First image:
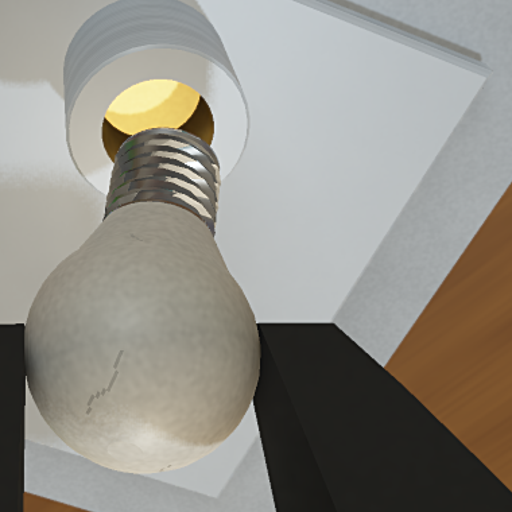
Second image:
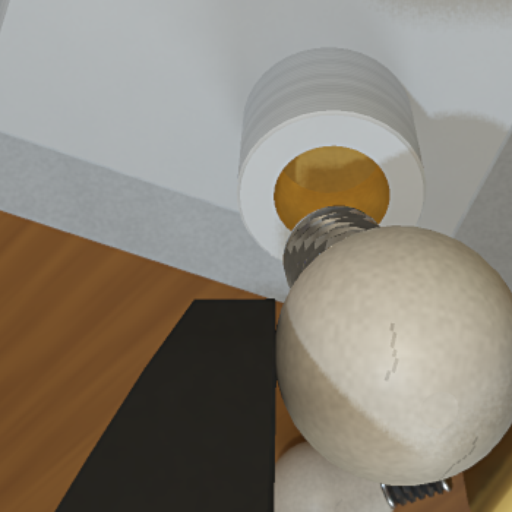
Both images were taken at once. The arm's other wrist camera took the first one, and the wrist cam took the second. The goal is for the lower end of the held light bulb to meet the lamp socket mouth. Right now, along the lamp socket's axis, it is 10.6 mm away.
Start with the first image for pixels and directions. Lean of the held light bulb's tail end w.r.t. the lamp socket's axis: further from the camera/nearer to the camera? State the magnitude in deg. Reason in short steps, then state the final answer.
Leading end at (167, 164)
30 mm back along its center line: (134, 389)
If it were straight, that would be at (205, 330)
The difference has a component of 55.5 px further from the camera
At about 9.12 px/mm, that's 55.5 / 9.12 = 6.1 mm
Its tail end leans asin(6.1 / 30) = 12° that way, so its leading end points nearer to the camera
So: Further, 12 degrees
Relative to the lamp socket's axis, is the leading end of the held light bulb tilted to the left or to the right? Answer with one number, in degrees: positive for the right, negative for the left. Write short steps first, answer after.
Leading end at (167, 164)
30 mm back along its center line: (134, 389)
If it were straight, that would be at (205, 330)
The difference has a component of 84.5 px to the left
At about 11.44 px/mm, that's 84.5 / 11.44 = 7.4 mm
Its tail end leans asin(7.4 / 30) = 14° that way, so its leading end points to the right
So: +14
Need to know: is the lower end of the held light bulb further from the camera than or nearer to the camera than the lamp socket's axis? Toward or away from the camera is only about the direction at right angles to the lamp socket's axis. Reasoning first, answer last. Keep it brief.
The first image: leading end at (167, 164), lamp socket at (157, 131)
The second image: leading end at (334, 255), lamp socket at (331, 196)
Let g be the gap along the axis, d the offset away from the first image's camera, and s the offset to the right in the first image
s ≈ 0.2 mm
In the first image it looks 3.9 mm out along the axis: 0.45 g + 0.89 d = 3.9
In the second image it looks 6.4 mm out along the axis: 0.52 g - 0.84 d + 0.16 s = 6.4
Solving: g = 10.6 mm, d = -1.0 mm
So: Nearer
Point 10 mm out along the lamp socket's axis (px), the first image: (166, 170)
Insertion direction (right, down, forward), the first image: [0.01, -0.44, 0.90]
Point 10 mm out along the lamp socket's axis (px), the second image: (334, 245)
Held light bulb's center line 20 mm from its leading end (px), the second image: (383, 327)
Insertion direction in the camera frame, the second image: [0.01, -0.44, 0.90]
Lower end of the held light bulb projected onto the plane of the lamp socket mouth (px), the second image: (331, 204)
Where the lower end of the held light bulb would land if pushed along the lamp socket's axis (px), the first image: (158, 123)
